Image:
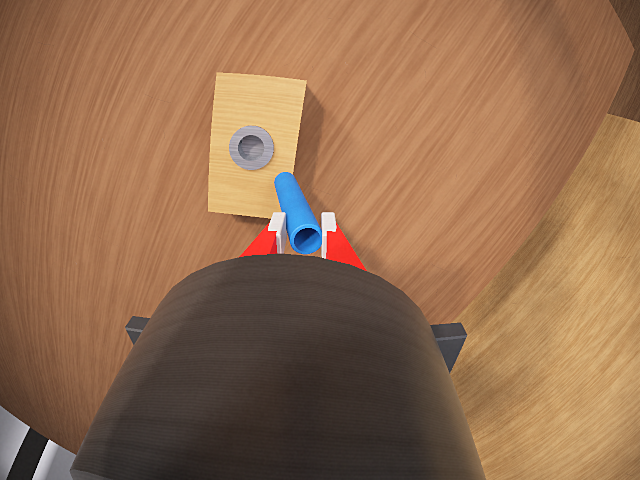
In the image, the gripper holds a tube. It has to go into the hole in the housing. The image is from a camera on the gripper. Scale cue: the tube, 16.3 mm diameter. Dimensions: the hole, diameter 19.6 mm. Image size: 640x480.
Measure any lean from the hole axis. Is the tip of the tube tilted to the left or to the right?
The tip is tilted to the left.
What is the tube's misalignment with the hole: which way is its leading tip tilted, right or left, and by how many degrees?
Left, 9 degrees
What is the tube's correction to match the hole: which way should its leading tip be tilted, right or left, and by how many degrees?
Right, 9 degrees
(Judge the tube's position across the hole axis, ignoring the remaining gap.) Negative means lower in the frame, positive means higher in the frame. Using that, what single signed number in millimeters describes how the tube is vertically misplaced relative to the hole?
-26.7 mm
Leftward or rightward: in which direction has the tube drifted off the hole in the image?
Rightward
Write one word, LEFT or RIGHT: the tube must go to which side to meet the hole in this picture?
LEFT
